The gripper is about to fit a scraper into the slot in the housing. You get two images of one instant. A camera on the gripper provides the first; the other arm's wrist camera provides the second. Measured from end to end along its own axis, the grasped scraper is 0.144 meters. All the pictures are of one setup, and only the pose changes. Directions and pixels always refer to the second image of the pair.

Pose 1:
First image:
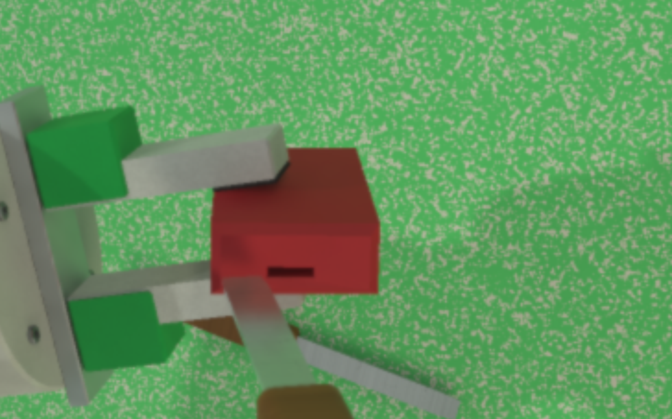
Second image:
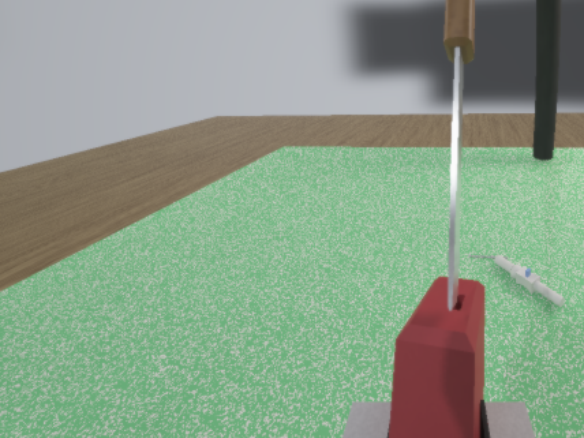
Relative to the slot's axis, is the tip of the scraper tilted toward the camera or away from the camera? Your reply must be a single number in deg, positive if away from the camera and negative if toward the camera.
-9

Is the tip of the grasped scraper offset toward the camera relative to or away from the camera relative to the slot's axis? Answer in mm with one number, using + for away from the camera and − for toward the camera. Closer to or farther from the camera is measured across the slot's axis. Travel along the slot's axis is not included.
-11.6

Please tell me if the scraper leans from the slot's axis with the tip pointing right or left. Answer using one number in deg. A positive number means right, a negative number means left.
+1
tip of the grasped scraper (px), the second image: x=453, y=305
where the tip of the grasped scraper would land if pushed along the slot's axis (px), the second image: x=452, y=320
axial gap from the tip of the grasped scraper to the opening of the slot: 3.2 mm

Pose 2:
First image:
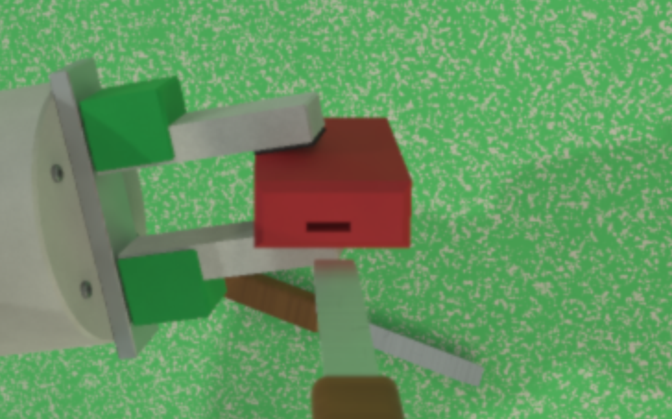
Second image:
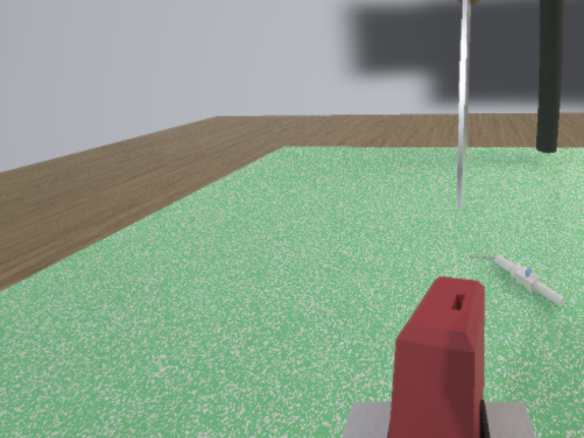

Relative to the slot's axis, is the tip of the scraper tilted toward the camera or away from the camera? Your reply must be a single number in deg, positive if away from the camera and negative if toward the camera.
0

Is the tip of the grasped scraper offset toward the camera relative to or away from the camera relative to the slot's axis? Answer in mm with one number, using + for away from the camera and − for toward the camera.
0.0

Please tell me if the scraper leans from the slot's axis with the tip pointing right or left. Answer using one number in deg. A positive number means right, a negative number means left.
0
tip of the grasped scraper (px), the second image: x=461, y=207
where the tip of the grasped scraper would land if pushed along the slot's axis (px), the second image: x=458, y=300
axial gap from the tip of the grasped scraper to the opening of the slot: 25.2 mm

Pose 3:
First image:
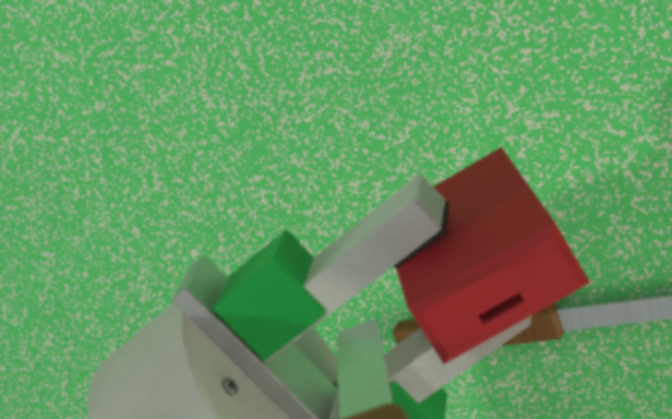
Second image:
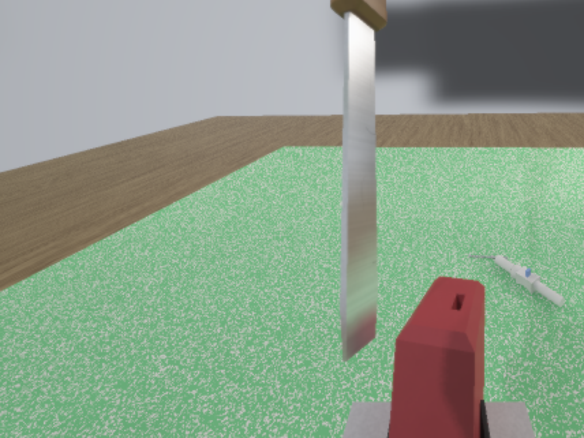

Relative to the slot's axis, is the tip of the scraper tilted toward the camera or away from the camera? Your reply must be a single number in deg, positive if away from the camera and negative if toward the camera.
-3

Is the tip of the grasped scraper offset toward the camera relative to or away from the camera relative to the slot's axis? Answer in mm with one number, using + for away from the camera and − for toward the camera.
-26.8

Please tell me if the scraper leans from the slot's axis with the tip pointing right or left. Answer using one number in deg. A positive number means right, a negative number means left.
+7
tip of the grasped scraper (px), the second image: x=360, y=348
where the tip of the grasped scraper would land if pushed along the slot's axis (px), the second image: x=359, y=355
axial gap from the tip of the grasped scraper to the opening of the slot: 1.2 mm

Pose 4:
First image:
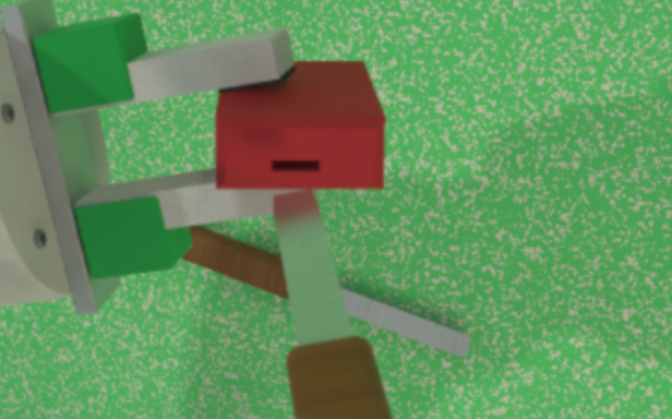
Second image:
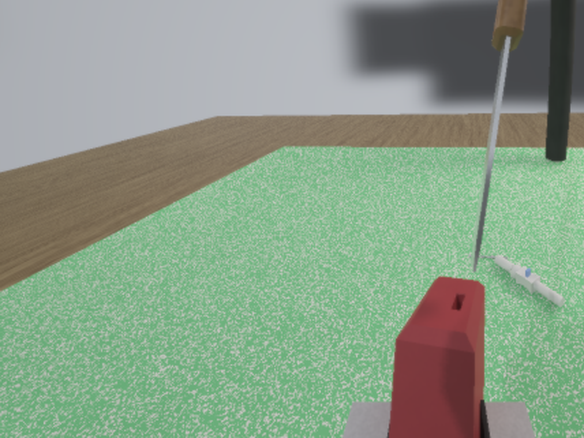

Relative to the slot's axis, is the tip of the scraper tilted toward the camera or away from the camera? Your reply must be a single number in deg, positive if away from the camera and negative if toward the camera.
-3

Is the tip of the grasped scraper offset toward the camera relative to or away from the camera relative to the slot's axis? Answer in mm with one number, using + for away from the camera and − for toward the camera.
-1.4

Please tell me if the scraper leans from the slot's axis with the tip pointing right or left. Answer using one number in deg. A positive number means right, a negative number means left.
-8
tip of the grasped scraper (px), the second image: x=473, y=267
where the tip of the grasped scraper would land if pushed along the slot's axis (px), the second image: x=472, y=304
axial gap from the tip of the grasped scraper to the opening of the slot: 9.2 mm
